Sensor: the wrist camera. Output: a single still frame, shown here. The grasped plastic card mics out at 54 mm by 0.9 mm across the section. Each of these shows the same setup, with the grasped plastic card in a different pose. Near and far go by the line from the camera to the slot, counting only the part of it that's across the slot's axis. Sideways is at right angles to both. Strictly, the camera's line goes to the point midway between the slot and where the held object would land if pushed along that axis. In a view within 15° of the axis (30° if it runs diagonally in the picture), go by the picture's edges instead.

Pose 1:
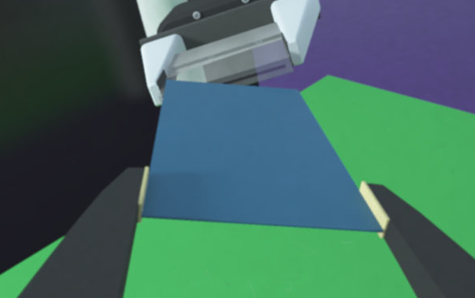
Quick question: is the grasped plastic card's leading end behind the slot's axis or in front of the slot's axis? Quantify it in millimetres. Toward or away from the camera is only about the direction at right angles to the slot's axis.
3.3 mm in front

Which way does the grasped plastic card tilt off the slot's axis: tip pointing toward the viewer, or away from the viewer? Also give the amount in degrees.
1° toward

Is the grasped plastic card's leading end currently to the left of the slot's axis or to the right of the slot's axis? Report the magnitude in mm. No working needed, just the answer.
3.5 mm right
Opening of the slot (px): (224,84)
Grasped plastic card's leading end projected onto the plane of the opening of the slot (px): (232,77)
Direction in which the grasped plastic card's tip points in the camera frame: [-0.01, -0.38, 0.92]

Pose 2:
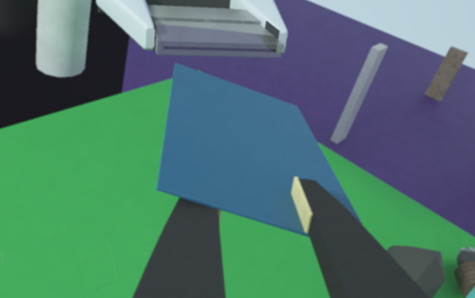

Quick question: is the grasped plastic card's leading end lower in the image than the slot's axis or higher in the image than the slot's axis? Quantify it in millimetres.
5.7 mm lower

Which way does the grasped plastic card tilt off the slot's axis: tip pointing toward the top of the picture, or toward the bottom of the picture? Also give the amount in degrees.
2° down

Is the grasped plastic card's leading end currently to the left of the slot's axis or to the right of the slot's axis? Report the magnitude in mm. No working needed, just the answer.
0.5 mm left
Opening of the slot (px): (221,49)
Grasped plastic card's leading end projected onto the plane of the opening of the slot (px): (220,60)
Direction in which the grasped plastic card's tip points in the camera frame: [-0.01, -0.38, 0.92]

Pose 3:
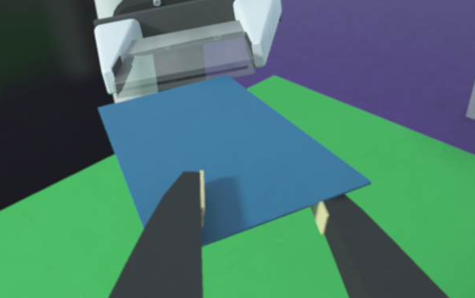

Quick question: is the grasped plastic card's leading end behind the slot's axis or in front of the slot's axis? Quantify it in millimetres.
2.7 mm behind

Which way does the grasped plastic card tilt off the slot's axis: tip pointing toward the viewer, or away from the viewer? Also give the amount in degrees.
4° away

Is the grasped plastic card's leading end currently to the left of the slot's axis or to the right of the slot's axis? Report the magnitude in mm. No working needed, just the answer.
6.9 mm left
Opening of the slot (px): (183,78)
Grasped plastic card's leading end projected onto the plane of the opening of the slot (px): (166,82)
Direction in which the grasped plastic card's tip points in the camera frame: [-0.35, -0.34, 0.87]

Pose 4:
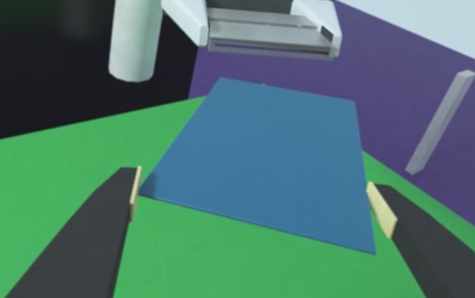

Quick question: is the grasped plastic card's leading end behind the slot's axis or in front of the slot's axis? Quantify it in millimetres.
5.4 mm behind

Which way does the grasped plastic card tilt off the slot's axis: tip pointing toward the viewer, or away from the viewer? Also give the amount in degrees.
9° away

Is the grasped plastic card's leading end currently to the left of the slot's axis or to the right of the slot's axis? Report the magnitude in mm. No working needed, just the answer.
3.8 mm left
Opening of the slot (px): (272,49)
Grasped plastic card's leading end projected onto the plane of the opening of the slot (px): (270,62)
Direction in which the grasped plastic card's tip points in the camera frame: [0.28, -0.36, 0.89]

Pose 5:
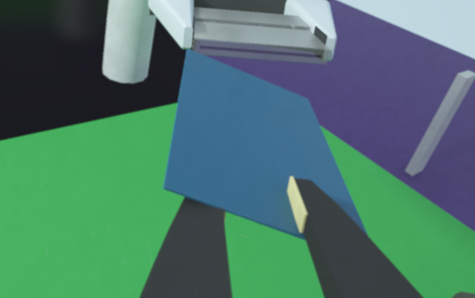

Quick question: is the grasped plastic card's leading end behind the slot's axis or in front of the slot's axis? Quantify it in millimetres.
0.6 mm behind

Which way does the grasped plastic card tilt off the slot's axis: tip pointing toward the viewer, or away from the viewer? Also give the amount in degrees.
3° toward

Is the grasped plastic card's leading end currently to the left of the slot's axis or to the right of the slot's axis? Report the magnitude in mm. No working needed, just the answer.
8.5 mm left
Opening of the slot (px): (261,51)
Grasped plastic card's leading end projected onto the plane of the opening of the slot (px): (243,60)
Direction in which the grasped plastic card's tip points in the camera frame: [0.03, -0.44, 0.90]

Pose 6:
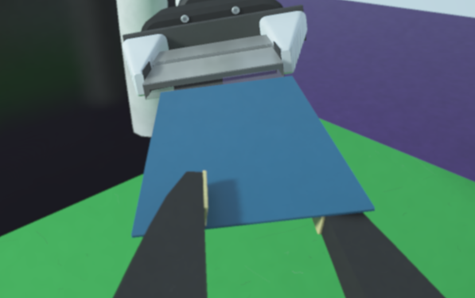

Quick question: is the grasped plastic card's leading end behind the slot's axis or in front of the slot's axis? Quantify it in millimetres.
0.3 mm in front

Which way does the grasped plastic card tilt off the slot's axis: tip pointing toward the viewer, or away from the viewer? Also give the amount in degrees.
5° toward

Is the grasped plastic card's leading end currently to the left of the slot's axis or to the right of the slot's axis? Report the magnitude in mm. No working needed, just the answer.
5.4 mm right
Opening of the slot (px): (212,81)
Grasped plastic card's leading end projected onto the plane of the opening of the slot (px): (225,80)
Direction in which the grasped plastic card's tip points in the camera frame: [-0.01, -0.38, 0.92]

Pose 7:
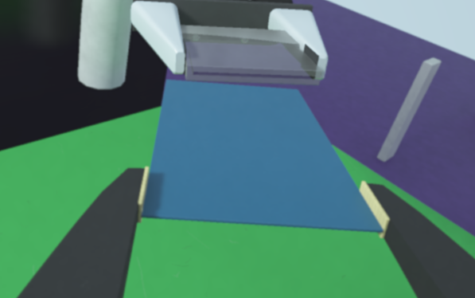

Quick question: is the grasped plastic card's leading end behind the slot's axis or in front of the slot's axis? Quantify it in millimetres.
6.1 mm in front

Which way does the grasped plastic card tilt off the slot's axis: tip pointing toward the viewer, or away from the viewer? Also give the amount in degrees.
3° away

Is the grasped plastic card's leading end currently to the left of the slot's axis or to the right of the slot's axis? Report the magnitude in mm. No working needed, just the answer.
10.4 mm left
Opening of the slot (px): (255,75)
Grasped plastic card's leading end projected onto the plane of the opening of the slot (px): (228,74)
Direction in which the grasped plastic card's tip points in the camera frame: [-0.01, -0.38, 0.92]

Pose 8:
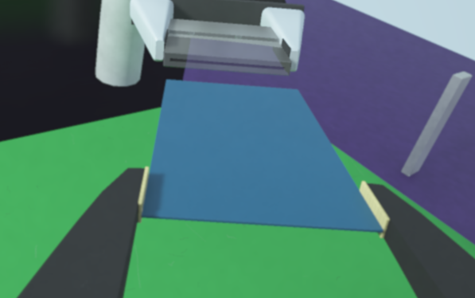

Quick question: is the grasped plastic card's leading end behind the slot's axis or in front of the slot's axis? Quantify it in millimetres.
0.0 mm

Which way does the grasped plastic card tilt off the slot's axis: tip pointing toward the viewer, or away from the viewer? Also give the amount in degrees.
0°

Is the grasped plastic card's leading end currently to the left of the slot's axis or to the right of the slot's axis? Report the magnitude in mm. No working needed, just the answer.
0.0 mm
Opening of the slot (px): (227,64)
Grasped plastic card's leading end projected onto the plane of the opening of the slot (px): (227,64)
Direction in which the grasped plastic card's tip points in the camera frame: [-0.01, -0.38, 0.92]
